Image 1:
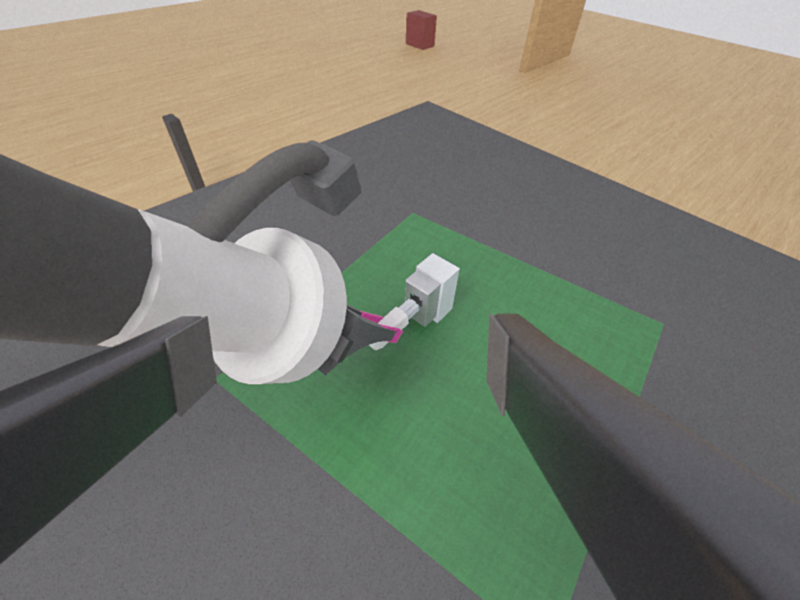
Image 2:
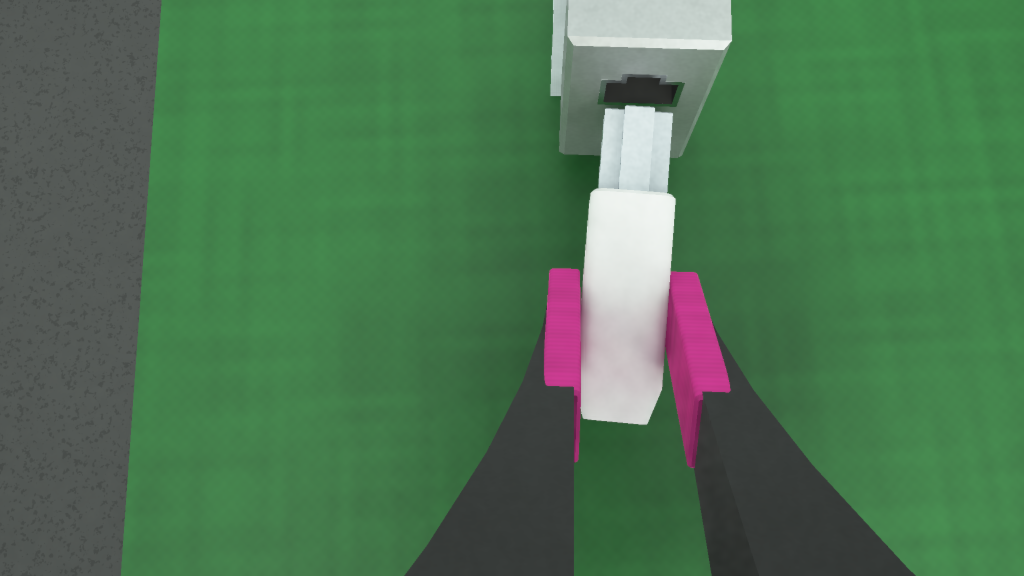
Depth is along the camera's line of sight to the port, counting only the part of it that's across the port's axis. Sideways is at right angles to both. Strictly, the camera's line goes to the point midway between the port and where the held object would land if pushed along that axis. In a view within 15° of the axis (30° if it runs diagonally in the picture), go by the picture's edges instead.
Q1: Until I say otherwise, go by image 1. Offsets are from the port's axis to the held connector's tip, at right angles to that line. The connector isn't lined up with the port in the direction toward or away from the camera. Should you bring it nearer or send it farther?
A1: Nearer
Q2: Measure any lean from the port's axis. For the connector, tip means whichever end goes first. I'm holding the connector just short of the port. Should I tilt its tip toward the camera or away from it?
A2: Away from the camera.
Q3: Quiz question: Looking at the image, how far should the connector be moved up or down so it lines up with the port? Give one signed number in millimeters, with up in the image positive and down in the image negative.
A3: +1 mm
